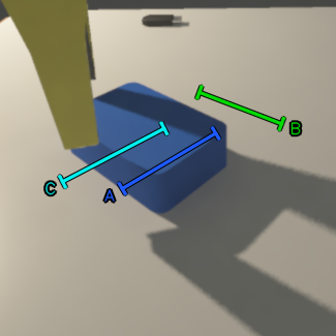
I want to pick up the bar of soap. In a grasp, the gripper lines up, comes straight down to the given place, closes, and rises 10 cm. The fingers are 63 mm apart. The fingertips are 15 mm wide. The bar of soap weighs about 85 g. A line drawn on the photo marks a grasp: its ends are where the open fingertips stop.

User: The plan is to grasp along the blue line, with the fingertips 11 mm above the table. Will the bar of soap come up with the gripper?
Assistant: Yes.
